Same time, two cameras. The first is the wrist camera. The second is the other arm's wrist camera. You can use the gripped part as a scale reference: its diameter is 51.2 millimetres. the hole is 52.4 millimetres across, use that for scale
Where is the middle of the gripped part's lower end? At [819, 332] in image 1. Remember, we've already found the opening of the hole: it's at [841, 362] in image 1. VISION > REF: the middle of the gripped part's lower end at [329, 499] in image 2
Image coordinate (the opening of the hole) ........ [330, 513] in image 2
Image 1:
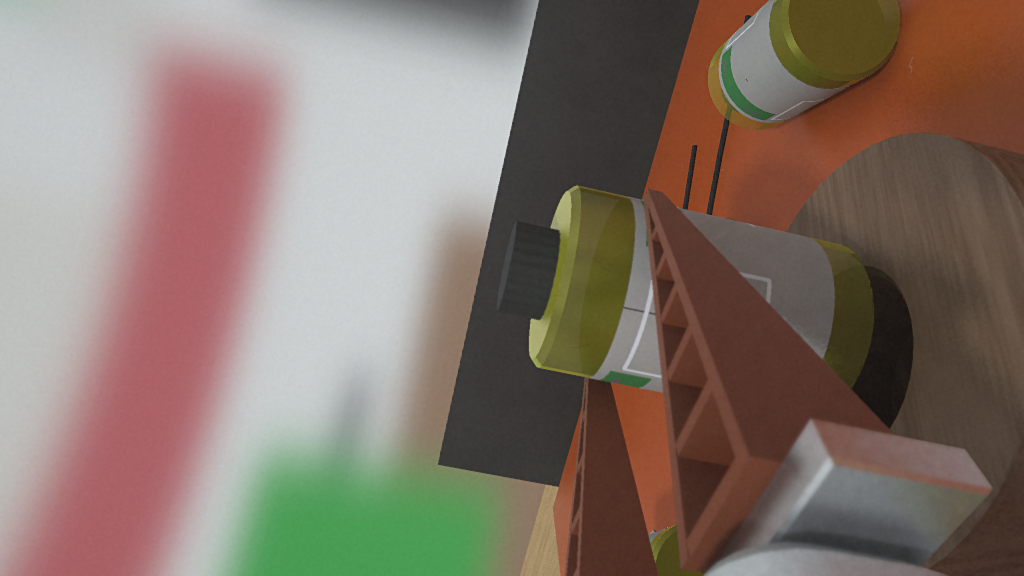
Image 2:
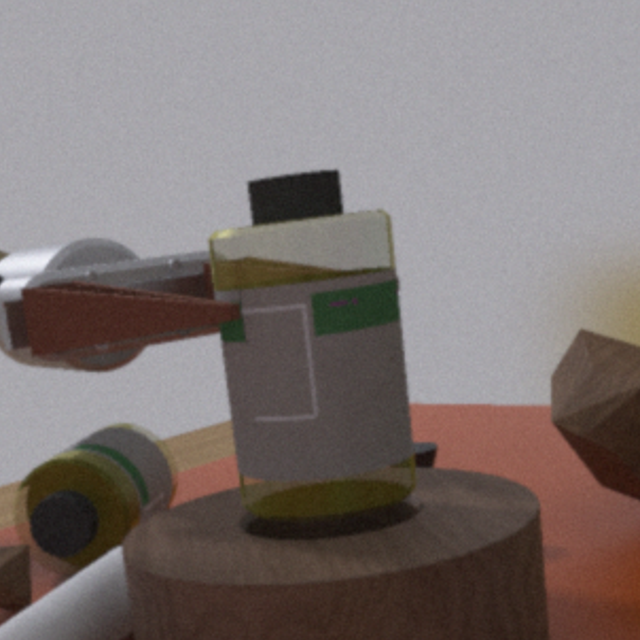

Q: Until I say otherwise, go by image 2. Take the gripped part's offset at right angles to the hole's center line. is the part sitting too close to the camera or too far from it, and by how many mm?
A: too close to the camera, 8.0 mm
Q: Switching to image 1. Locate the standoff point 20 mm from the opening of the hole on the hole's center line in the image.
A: [775, 349]
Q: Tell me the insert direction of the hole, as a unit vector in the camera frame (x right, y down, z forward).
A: [0.98, 0.20, 0.08]
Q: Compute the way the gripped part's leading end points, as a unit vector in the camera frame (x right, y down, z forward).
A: [0.98, 0.20, 0.08]
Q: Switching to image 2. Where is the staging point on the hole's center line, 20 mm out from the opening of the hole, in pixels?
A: [323, 448]
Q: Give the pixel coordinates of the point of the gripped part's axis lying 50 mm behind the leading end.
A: [310, 328]
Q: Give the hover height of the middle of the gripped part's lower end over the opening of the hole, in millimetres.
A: 6.2 mm
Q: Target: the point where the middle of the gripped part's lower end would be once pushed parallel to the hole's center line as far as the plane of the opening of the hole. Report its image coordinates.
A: [332, 519]
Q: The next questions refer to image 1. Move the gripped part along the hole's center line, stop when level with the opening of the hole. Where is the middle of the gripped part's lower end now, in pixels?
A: [839, 336]
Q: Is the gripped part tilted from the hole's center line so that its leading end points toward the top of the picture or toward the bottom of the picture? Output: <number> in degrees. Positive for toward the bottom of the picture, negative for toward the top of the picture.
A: 0
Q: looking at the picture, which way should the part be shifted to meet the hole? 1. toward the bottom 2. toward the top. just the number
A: 1
